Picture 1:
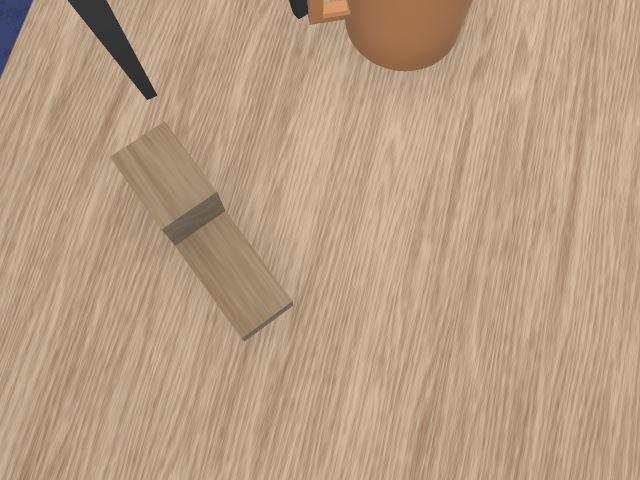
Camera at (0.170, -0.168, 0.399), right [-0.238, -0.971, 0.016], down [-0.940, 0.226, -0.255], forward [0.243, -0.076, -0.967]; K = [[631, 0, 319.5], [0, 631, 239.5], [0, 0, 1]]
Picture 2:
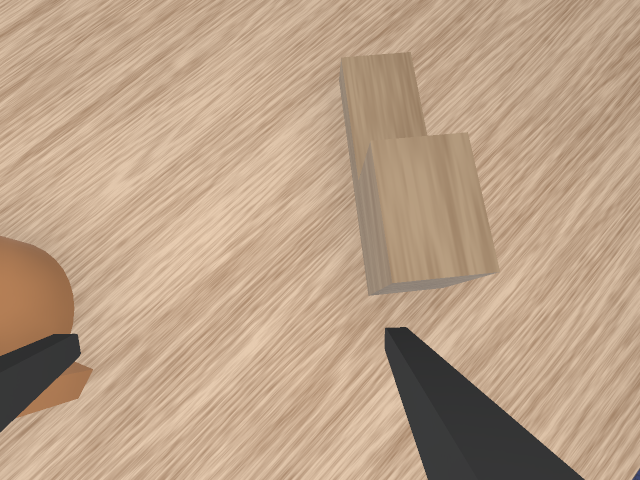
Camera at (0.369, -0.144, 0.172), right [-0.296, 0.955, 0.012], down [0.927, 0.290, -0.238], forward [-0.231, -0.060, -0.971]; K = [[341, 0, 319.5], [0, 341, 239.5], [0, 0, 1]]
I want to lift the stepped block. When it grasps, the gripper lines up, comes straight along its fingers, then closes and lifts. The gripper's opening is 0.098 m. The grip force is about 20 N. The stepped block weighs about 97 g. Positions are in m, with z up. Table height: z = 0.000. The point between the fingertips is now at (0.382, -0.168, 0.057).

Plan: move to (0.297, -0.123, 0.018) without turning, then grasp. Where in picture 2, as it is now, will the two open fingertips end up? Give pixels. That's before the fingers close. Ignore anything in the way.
(300, 193) and (502, 190)

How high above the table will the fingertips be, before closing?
0.018 m

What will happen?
It's held firmly, and lifts cleanly.

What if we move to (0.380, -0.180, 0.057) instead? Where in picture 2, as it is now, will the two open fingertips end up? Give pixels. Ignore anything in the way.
(49, 326) and (352, 320)

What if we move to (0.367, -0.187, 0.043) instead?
(77, 287) and (339, 282)
